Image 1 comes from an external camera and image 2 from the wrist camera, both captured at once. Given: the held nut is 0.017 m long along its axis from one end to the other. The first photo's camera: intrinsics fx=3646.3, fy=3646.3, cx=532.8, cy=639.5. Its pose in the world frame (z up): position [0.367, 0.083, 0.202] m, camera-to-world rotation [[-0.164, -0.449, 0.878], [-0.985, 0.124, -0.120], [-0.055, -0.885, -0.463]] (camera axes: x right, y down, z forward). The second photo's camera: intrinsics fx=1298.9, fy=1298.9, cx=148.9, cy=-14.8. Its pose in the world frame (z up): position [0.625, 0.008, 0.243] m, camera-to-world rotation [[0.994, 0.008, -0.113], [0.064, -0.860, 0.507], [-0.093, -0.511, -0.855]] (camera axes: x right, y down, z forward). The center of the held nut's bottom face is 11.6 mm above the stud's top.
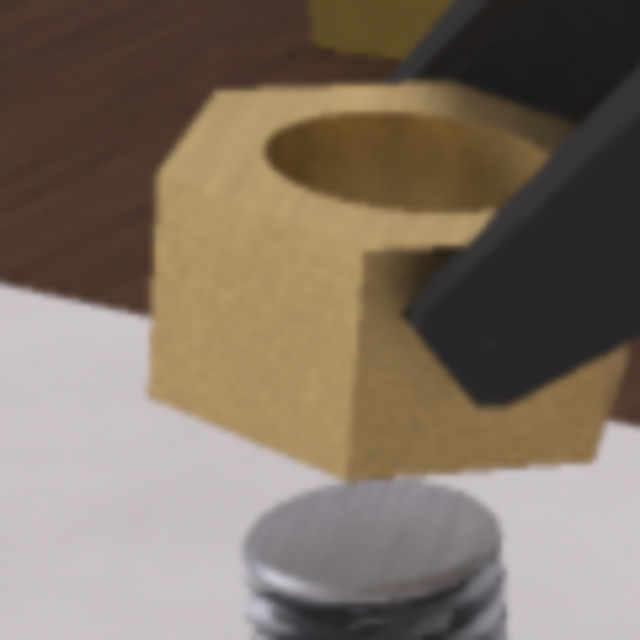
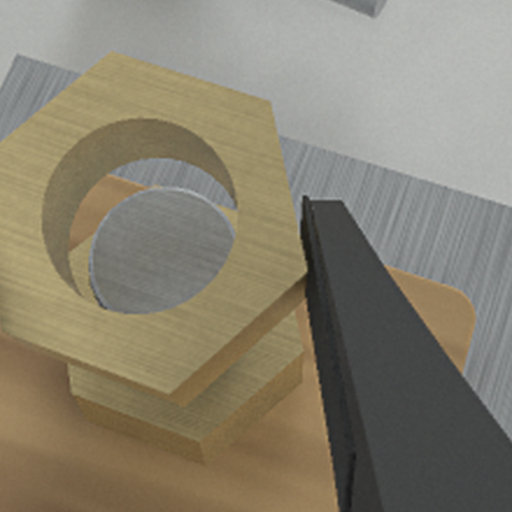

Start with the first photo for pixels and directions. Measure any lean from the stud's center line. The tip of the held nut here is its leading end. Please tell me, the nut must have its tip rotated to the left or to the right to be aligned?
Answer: To the right.
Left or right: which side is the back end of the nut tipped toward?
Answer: Right
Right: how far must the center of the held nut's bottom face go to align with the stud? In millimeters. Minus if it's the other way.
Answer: -2
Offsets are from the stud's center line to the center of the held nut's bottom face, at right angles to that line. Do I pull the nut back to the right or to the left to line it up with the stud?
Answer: left
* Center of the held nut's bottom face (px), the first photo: (392, 382)
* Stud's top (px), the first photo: (370, 531)
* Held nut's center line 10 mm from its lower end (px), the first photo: (403, 253)
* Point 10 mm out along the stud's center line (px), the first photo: (360, 407)
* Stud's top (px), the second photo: (163, 256)
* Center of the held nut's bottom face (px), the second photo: (156, 244)
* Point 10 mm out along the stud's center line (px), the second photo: (156, 228)
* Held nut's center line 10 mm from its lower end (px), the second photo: (146, 227)
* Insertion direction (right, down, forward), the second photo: [0.09, 0.51, 0.85]
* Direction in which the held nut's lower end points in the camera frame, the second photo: [0.11, 0.38, 0.92]
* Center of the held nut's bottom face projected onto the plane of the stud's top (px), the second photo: (164, 276)
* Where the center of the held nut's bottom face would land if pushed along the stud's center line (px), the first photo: (403, 526)
